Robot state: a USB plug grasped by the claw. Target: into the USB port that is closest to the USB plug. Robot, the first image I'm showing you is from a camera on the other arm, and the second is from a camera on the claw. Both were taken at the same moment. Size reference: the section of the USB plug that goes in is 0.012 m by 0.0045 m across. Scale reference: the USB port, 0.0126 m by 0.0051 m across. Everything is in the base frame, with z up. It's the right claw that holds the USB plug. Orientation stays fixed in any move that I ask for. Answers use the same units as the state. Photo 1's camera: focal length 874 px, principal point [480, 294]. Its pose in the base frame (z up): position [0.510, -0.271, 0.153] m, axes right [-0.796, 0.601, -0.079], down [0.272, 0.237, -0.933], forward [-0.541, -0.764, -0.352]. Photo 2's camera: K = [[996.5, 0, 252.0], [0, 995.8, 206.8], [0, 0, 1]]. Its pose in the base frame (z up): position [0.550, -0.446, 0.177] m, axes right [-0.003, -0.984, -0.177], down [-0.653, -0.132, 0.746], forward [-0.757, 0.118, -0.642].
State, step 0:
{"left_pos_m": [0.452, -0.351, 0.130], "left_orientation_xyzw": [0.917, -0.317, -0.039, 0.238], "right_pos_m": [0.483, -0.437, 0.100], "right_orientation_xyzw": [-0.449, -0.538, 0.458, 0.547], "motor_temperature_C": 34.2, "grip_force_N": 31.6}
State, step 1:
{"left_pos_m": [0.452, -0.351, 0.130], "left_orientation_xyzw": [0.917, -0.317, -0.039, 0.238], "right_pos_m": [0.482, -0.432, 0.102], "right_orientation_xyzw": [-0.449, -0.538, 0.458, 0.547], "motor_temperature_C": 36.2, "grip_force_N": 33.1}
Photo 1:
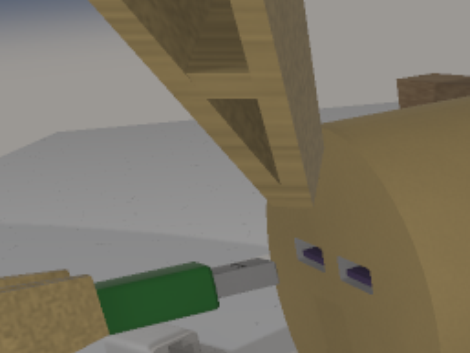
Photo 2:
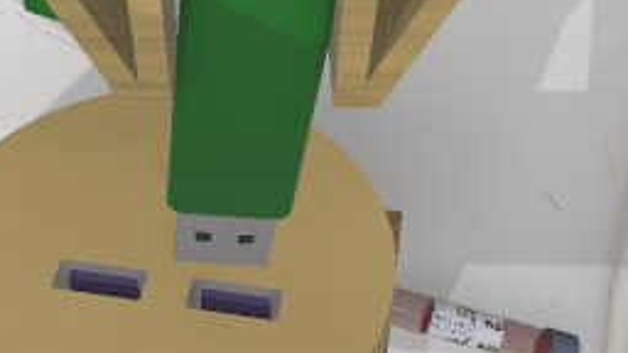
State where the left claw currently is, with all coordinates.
[0.452, -0.351, 0.130]
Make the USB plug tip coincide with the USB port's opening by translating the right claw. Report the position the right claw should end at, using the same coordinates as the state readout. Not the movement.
[0.472, -0.434, 0.102]
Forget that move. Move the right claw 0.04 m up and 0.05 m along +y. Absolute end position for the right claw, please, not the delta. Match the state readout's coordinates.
[0.482, -0.382, 0.142]
